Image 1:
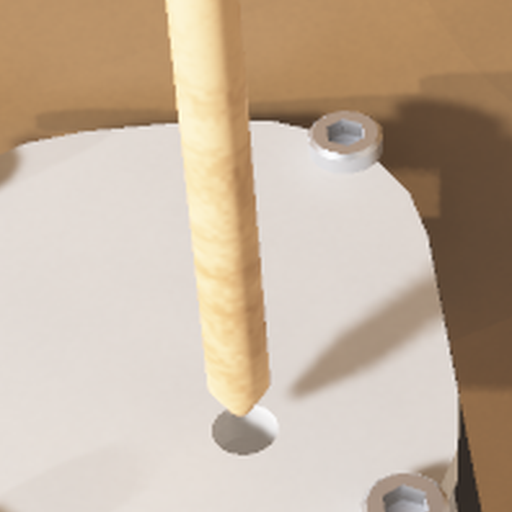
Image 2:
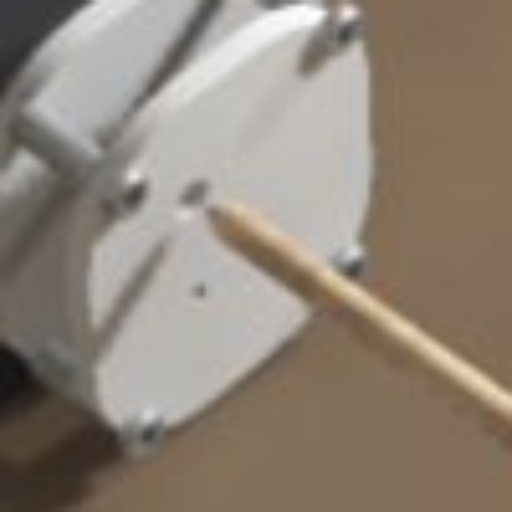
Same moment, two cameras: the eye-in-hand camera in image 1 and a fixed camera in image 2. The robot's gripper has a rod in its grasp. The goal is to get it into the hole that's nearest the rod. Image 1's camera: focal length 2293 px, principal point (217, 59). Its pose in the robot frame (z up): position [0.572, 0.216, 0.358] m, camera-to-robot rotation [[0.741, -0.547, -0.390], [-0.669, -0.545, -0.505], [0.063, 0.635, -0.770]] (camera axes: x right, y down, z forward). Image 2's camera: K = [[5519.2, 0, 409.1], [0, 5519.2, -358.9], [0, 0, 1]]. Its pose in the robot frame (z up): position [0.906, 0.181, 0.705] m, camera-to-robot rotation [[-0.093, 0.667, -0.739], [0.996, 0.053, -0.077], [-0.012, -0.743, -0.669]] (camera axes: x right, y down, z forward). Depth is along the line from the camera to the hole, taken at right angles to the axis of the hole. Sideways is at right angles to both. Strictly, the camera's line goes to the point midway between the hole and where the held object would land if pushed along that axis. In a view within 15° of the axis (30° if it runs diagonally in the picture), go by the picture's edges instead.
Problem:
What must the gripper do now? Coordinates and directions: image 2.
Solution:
It's lined up and straight, so push it straight in.

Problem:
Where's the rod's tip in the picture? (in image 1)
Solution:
(241, 406)

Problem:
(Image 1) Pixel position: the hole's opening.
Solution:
(244, 429)

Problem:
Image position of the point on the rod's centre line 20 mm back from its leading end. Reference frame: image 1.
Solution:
(223, 214)

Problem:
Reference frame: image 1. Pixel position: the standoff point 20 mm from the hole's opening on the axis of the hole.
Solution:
(226, 241)

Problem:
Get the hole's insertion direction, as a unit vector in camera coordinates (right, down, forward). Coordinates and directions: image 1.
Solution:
[0.07, 0.77, 0.64]

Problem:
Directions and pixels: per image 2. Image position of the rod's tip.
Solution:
(210, 209)

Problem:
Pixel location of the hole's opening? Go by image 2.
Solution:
(193, 198)

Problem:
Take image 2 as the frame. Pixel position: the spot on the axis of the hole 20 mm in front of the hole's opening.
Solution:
(320, 289)

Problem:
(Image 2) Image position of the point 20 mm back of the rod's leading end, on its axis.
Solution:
(338, 300)

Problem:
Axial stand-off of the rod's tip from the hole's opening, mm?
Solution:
2.6 mm

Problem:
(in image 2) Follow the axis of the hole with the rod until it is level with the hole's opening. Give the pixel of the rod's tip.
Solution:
(193, 197)

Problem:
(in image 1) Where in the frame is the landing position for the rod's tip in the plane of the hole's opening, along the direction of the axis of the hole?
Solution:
(243, 429)
